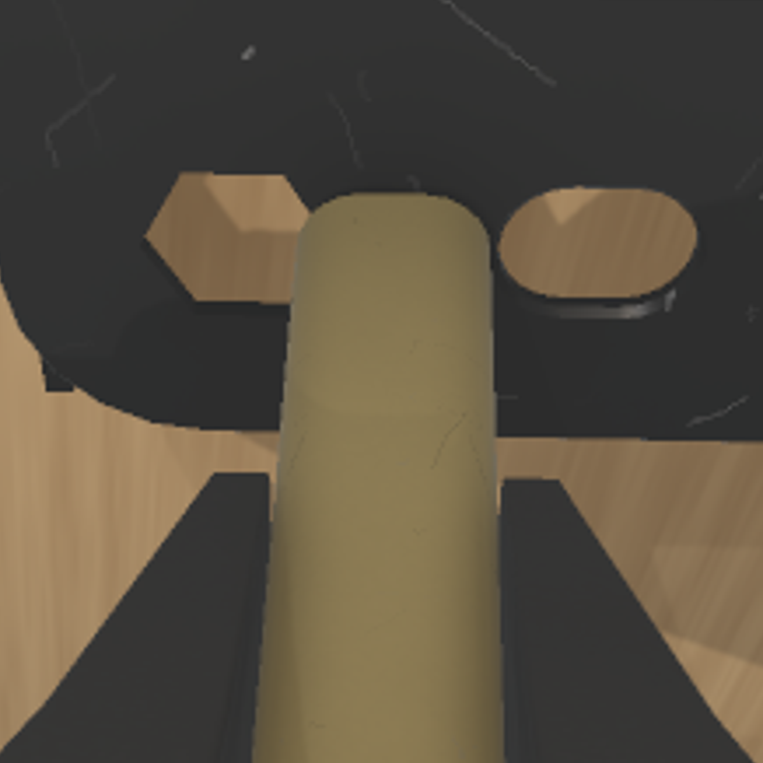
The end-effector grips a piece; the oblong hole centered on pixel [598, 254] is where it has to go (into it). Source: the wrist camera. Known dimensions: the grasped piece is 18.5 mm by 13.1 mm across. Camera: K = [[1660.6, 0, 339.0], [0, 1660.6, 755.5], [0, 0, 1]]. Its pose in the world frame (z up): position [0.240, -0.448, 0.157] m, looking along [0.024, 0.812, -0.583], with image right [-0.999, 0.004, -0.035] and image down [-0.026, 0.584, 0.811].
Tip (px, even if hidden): (393, 246)
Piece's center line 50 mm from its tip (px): (381, 641)
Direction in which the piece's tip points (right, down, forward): [0.04, -0.79, 0.61]
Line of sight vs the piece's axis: 35.6°
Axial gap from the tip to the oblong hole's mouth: 1.5 mm
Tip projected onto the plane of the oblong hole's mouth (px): (393, 236)
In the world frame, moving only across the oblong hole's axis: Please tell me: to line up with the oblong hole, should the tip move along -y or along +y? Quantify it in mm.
+y, 1.7 mm
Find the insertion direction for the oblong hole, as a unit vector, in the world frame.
[0.00, 0.00, -1.00]
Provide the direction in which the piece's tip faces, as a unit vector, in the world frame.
[0.00, 0.03, -1.00]
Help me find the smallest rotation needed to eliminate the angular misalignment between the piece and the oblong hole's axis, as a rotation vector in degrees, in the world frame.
[-2, 0, 0]
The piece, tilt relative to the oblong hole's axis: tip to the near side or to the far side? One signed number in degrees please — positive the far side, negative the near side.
1.6
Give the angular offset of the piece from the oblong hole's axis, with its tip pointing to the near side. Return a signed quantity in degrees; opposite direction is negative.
-1.6
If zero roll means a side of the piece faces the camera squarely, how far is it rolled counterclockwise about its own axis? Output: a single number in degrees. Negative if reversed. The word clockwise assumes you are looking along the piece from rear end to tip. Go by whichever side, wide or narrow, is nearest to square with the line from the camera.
0.2
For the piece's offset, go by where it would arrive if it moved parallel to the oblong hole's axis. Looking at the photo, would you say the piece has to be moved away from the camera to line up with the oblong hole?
Yes
